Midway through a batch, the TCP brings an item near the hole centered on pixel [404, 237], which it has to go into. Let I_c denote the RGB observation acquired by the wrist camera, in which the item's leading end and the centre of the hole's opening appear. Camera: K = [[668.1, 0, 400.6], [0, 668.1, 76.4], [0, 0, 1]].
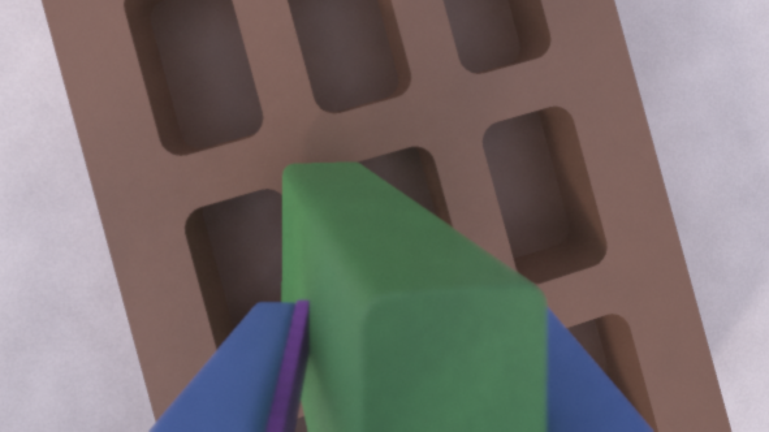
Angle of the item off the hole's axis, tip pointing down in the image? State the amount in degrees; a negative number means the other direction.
-2

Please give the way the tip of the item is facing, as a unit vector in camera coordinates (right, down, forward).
[-0.25, 0.00, 0.97]

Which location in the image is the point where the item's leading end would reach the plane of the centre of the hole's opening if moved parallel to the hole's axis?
(323, 237)

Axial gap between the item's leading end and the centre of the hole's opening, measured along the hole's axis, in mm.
Unclear when looking along the axis: roughly 0 to 5 mm. A look from the side would settle it.

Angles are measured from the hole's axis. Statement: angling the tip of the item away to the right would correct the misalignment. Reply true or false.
true

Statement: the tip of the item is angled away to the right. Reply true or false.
false

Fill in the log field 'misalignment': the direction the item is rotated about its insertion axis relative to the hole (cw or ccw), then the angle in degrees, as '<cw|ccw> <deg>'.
cw 15

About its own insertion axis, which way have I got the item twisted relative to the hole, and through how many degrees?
Clockwise, through 15 degrees.

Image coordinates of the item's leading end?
(323, 240)

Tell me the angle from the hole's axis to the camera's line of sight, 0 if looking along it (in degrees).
14 deg

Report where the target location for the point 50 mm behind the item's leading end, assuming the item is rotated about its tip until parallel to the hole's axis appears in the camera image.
(328, 324)

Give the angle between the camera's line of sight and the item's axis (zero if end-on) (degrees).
16 deg

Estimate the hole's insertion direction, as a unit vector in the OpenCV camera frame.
[-0.13, 0.04, 0.99]

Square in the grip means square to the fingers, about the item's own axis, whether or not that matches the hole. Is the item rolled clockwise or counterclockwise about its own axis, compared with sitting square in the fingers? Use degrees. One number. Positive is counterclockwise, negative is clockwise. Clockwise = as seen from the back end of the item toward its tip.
0
